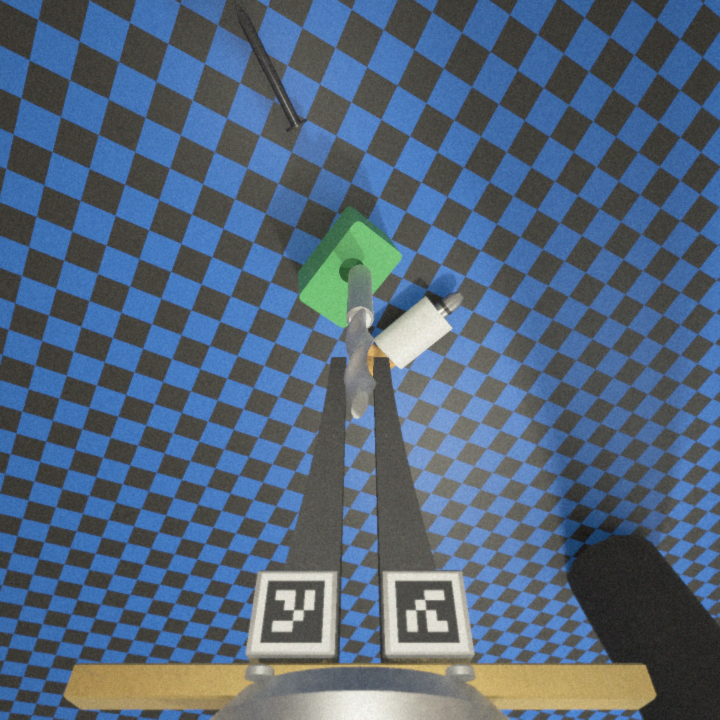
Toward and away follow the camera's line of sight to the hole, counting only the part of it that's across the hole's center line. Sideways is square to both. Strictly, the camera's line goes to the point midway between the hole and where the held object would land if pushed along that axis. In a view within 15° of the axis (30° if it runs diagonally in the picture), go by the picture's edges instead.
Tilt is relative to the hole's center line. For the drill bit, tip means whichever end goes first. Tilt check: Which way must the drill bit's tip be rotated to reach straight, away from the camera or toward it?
The tip must be rotated 3° away from the camera.
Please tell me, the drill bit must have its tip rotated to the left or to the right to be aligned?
To the left.
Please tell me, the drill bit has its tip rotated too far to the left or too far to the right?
Too far to the right.
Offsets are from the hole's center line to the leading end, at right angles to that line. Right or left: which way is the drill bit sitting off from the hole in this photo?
right
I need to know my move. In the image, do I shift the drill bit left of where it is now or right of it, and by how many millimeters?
Left of it, 2.6 mm
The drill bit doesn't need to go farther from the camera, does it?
No, it doesn't.
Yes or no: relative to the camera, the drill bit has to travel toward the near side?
Yes
